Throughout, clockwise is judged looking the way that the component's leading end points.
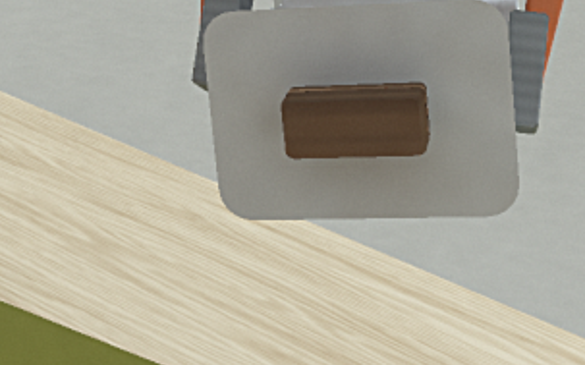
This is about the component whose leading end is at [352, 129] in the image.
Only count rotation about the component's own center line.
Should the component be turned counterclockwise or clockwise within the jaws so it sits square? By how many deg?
9 degrees counterclockwise
